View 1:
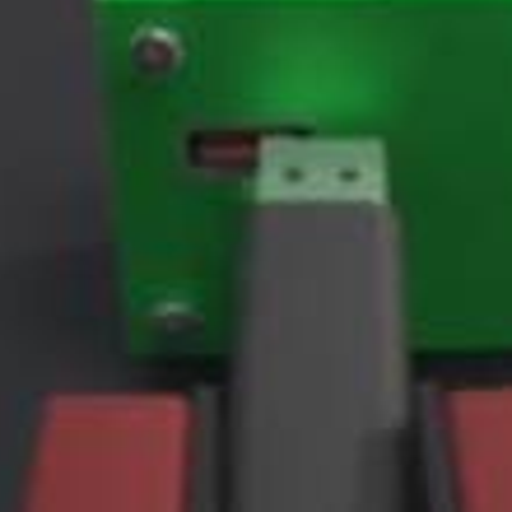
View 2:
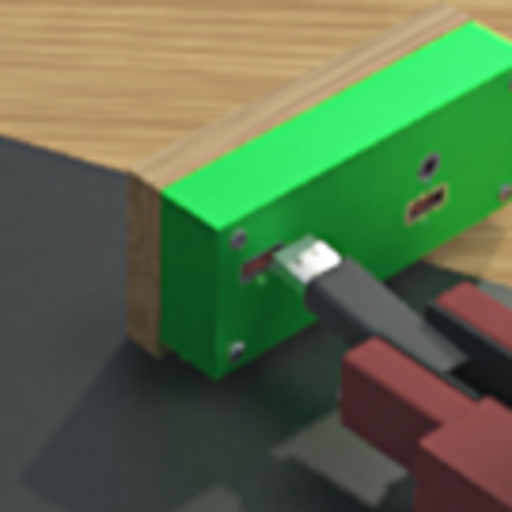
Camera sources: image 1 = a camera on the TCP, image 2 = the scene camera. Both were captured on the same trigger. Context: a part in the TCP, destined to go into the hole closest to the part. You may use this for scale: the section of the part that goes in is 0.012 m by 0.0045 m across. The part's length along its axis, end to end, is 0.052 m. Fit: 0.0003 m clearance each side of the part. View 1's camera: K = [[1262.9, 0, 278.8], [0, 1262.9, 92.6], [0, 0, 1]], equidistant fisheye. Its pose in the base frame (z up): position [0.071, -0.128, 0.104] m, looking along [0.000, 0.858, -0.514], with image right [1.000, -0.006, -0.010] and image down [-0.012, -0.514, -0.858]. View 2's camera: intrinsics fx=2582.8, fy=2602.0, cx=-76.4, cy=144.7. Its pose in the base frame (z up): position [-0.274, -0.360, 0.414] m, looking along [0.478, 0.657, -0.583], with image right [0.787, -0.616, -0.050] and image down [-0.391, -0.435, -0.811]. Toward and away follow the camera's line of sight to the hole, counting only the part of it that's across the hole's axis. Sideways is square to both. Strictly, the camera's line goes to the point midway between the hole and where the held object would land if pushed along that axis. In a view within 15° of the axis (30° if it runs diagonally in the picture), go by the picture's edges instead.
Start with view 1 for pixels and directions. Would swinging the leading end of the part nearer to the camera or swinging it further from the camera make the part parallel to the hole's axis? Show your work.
If it were straight, the part would be seen about 34° from end-on
It's seen about 41° from end-on
Its rear end leans 41 - 34 = 7° further from the camera, so its leading end points nearer to the camera
Answer: Further
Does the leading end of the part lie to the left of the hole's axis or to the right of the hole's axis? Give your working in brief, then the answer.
Leading end at [321, 154], hole at [248, 150]
Gap along the axis ≈ 2.0 mm
Pushed straight in, it lands at [321, 143]
Its miss has a component of 72.4 px to the right
Scale that way ≈ 9.88 px/mm
Offset = 72.4 / 9.88 = 7.3 mm
Answer: Right
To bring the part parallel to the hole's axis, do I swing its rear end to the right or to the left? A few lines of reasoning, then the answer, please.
Leading end at [321, 154]
30 mm back along its center line: [318, 390]
If it were straight, that would be at [334, 360]
The difference has a component of 15.3 px to the left
At about 12.26 px/mm, that's 15.3 / 12.26 = 1.2 mm
Its rear end leans asin(1.2 / 30) = 2° that way, so its leading end points to the right
Answer: Right
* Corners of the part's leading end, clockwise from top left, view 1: [261, 136], [382, 137], [380, 172], [262, 170]
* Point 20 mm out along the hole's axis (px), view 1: [245, 274]
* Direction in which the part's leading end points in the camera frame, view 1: [0.03, -0.61, 0.79]
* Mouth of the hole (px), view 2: [262, 262]
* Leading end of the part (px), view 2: [290, 251]
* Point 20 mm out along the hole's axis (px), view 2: [323, 303]
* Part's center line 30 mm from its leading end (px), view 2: [378, 326]
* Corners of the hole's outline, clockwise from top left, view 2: [243, 265], [281, 243], [281, 260], [242, 282]
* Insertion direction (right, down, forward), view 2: [-0.62, -0.43, 0.66]
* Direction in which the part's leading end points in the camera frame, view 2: [-0.58, -0.54, 0.60]
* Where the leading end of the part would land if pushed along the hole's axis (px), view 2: [284, 247]
